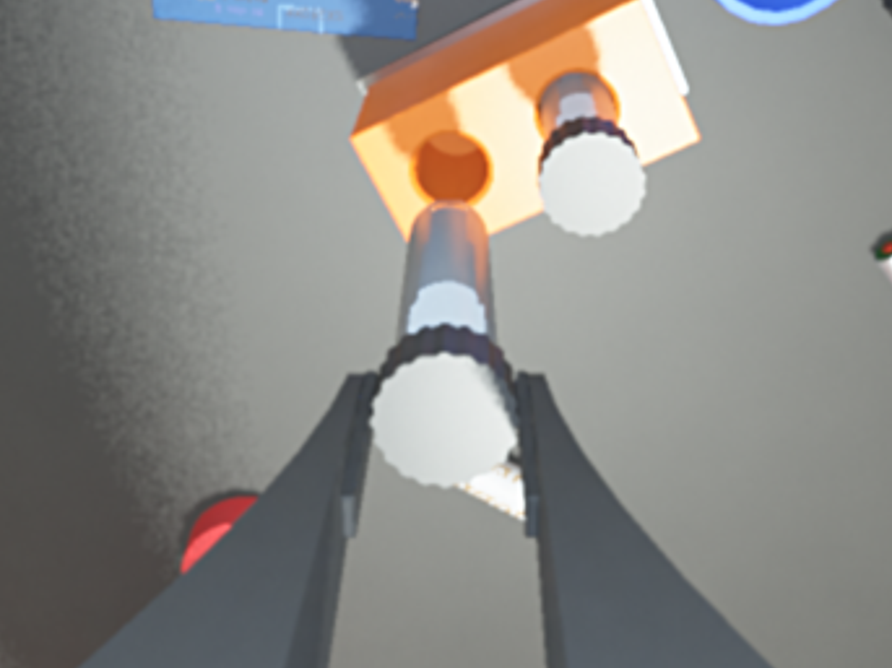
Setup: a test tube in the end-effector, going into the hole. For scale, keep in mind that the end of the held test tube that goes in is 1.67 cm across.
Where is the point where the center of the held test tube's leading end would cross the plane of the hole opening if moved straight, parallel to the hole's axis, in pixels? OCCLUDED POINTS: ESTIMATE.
(454, 176)

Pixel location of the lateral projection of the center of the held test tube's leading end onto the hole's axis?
(444, 232)

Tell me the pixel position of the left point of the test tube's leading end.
(412, 233)

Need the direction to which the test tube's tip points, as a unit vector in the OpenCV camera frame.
[-0.01, -0.41, 0.91]

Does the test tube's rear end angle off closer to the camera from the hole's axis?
yes

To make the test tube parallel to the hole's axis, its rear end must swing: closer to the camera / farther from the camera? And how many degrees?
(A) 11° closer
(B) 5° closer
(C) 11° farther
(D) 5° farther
D

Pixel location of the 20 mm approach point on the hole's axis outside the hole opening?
(448, 201)

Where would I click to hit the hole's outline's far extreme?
(447, 206)

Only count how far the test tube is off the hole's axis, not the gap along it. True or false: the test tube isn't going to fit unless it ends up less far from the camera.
True

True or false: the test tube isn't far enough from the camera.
False

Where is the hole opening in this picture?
(451, 171)

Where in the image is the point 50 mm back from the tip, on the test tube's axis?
(446, 324)

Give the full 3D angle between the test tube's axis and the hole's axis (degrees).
6°
